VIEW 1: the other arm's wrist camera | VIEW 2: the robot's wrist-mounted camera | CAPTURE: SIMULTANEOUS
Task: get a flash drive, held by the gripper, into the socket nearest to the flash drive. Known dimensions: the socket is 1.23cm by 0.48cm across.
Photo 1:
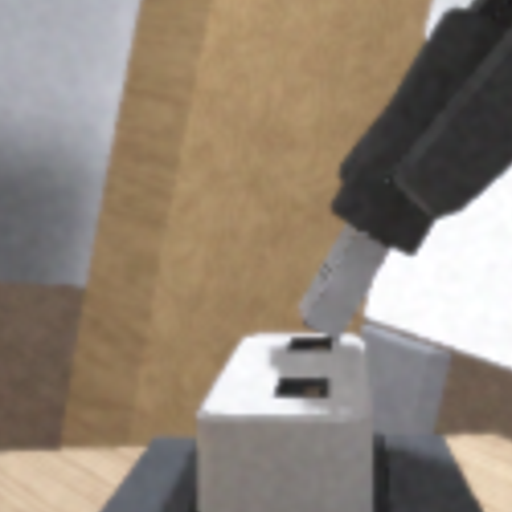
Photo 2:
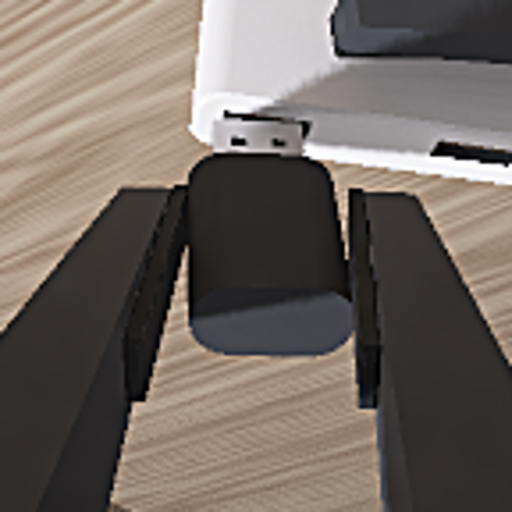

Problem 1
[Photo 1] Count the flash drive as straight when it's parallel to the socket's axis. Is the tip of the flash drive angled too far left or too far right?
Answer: Too far left
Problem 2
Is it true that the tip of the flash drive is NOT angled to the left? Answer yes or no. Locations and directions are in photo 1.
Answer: no
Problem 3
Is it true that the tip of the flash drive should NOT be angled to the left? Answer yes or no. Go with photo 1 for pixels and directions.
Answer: yes
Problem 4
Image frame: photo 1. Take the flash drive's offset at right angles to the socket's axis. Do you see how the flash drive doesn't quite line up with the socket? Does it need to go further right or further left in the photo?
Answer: It needs to go further left.
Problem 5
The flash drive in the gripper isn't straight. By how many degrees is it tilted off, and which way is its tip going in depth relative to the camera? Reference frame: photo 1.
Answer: 1.8°, tip away from the camera
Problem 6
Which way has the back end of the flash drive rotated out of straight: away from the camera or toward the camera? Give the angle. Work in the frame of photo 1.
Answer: Toward the camera, 1.8°
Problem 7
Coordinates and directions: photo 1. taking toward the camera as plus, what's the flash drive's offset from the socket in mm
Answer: -1 mm
